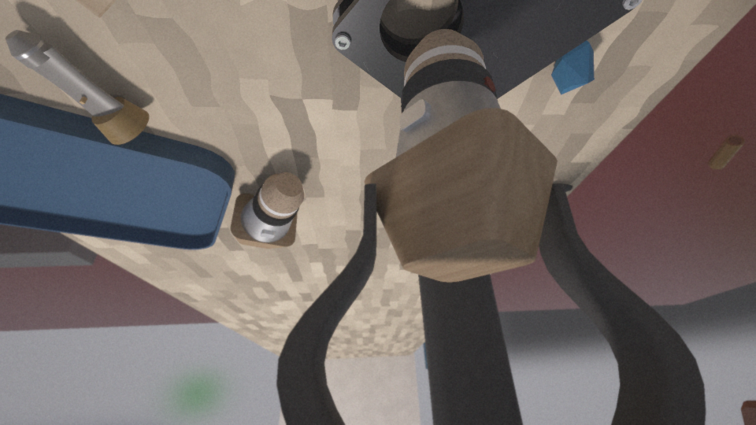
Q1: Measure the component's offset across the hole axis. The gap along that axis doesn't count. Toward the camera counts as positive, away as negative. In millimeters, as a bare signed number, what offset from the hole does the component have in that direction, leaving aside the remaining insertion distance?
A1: -5.1
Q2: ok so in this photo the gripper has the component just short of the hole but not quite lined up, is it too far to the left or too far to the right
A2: too far to the right
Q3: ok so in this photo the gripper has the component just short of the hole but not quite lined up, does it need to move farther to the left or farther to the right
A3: farther to the left
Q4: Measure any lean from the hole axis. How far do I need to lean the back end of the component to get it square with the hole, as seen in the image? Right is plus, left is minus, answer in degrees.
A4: 3°
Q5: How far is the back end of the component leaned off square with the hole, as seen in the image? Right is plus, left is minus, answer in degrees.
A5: -3°
